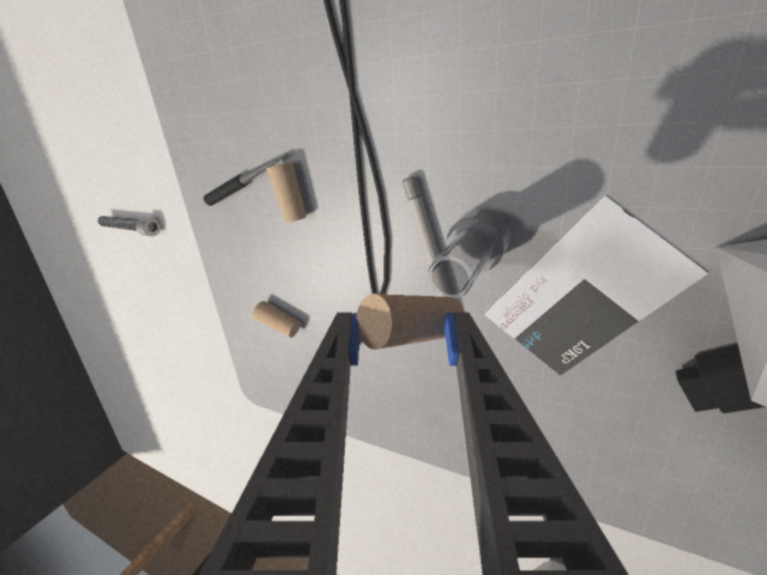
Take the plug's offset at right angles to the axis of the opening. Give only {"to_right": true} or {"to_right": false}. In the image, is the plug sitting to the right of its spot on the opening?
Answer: {"to_right": true}

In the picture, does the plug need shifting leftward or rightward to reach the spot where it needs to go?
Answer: It needs shifting leftward.

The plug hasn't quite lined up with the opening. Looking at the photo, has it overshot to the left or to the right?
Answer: It has overshot to the right.

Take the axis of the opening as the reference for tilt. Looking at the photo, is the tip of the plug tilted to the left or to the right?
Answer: To the right.

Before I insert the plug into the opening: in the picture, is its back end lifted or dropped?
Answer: Lifted

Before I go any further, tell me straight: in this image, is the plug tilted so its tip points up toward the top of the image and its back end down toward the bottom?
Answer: No
